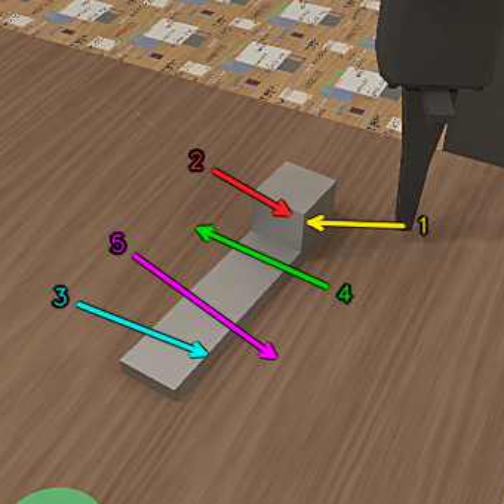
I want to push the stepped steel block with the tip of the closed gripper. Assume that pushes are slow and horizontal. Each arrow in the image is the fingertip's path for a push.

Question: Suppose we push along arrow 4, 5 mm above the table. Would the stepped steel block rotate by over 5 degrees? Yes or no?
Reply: Yes
